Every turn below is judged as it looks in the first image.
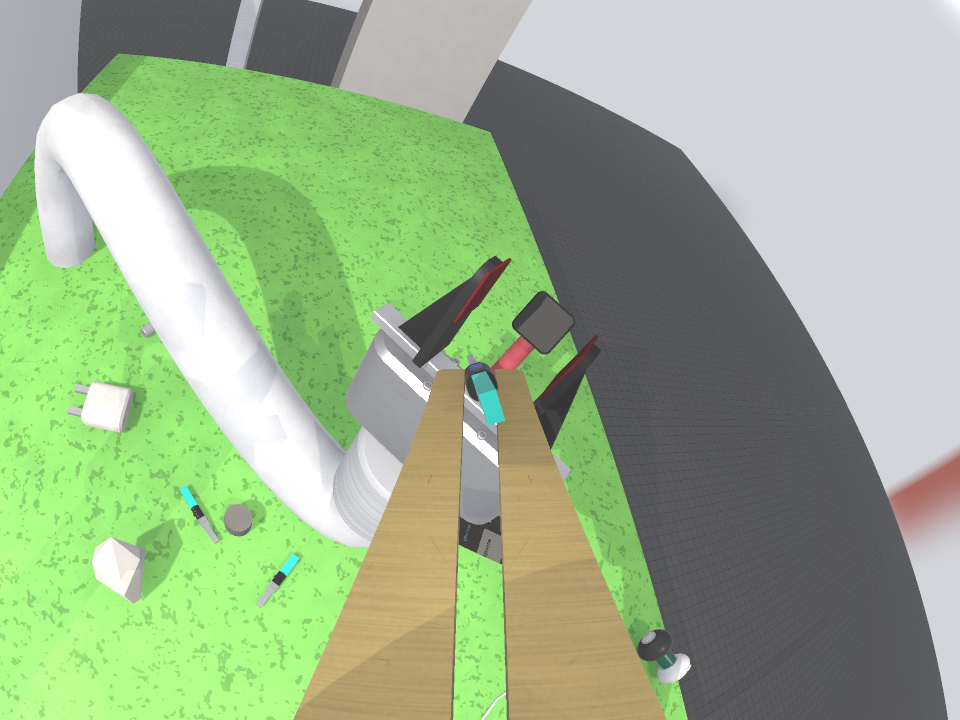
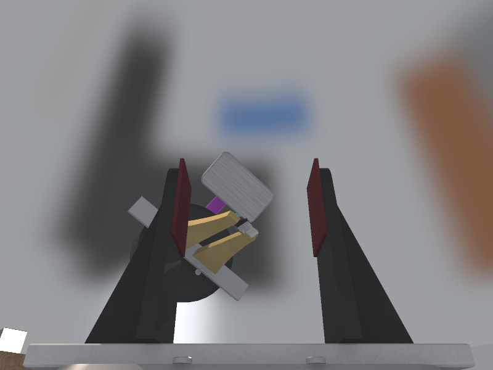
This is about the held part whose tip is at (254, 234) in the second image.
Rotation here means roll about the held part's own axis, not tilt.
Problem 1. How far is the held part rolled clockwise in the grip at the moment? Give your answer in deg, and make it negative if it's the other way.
-17

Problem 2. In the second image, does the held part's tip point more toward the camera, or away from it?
toward

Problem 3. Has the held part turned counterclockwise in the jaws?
yes
